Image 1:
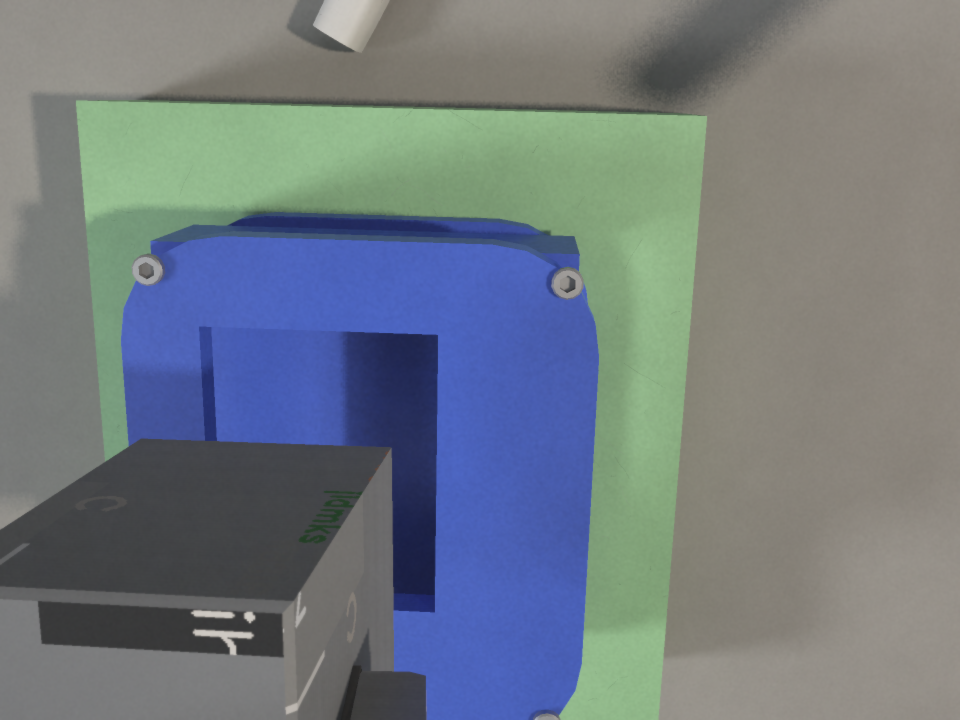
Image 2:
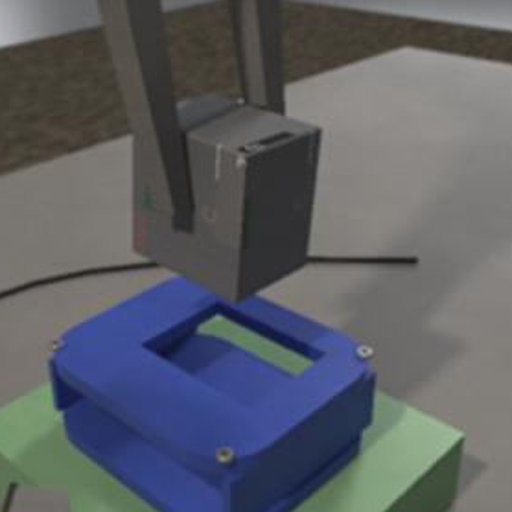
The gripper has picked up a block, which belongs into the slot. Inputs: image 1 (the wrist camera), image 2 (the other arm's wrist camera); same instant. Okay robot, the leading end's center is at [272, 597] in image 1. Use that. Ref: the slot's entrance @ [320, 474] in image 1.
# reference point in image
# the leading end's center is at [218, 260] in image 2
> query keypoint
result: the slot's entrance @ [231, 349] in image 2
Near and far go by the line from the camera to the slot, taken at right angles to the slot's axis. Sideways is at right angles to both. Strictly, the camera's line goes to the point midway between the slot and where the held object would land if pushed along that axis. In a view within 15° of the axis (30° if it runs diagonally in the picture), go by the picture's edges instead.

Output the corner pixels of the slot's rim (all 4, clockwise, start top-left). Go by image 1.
[198, 326], [438, 334], [434, 612], [213, 601]

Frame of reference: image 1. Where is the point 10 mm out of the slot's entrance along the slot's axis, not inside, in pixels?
[307, 498]

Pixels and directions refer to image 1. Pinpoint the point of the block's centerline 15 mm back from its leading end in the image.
[234, 651]

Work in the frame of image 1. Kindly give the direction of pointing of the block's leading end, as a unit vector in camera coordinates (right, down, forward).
[0.10, -0.20, 0.97]

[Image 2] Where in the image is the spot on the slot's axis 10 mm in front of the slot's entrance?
[231, 323]

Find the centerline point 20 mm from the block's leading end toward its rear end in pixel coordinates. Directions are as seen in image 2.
[221, 202]

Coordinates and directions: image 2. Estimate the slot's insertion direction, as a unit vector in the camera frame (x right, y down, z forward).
[0.06, 0.89, 0.44]

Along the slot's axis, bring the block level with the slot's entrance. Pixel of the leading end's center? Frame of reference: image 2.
[220, 343]

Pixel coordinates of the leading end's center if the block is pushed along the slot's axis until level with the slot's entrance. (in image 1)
[321, 503]

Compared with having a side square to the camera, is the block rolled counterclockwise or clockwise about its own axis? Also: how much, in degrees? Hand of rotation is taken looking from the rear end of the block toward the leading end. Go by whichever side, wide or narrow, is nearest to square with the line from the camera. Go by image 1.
33.9 deg counterclockwise

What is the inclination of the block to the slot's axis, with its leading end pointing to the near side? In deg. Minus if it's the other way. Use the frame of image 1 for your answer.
-1.7

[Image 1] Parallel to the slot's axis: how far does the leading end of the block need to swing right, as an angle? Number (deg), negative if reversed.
-3.8

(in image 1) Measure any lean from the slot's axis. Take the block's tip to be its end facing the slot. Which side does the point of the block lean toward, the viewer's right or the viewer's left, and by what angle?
The viewer's right, 3.8°

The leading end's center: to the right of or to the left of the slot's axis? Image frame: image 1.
right

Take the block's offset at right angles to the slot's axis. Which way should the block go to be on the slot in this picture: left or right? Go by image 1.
left

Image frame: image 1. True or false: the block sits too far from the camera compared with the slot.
True

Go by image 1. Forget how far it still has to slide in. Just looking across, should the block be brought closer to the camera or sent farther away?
closer

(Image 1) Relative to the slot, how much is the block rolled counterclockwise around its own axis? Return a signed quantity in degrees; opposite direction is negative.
1.2

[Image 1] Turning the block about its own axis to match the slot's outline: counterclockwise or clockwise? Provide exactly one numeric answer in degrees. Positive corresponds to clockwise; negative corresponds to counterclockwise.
1.2

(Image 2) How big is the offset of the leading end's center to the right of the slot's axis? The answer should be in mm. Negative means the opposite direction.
-3.7
